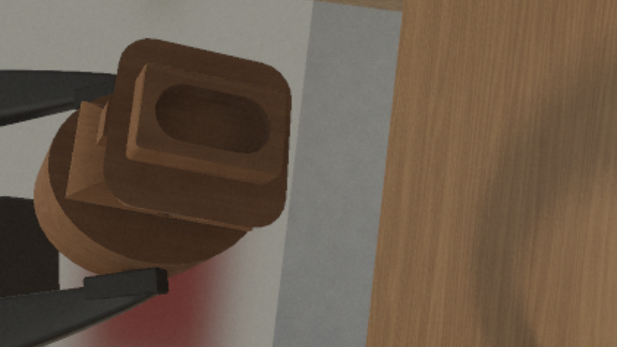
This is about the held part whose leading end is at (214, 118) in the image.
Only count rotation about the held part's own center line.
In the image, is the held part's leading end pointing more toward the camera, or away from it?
Toward
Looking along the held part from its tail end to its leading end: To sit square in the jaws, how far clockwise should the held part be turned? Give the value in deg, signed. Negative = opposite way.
+11.8
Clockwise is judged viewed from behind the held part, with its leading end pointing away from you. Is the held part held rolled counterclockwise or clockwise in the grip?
Counterclockwise
